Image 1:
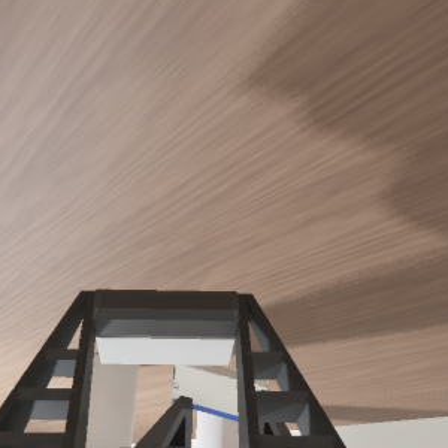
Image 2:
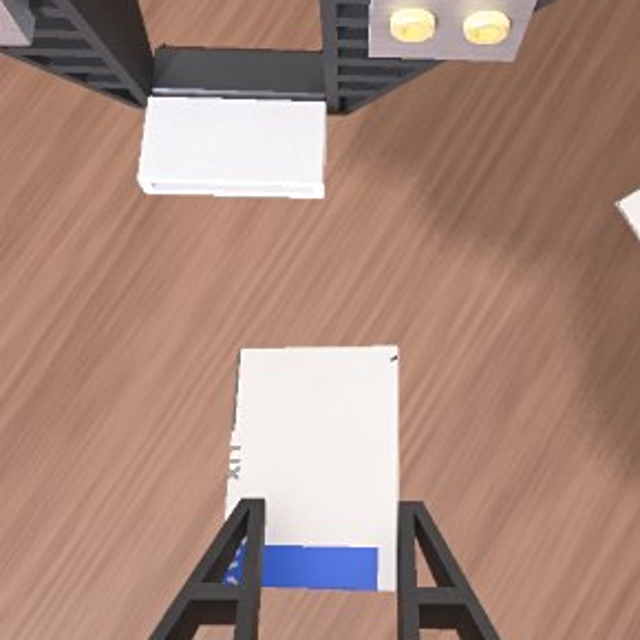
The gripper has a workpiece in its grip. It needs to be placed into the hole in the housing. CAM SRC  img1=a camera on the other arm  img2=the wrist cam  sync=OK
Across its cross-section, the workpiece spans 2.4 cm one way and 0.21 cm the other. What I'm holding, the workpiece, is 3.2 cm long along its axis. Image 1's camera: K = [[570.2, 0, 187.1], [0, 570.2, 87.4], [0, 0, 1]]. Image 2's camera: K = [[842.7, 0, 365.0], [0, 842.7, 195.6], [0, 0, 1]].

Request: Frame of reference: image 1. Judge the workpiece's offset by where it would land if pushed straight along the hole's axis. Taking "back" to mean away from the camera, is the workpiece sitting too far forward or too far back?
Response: too far back

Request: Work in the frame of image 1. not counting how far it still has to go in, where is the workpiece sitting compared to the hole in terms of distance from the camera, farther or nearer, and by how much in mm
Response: farther, 5.6 mm

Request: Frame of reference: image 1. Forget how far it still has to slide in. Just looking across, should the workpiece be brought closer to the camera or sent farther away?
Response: closer

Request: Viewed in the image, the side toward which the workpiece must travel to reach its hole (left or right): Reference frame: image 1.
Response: Left

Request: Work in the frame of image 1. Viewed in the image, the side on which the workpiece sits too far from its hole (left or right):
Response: Right
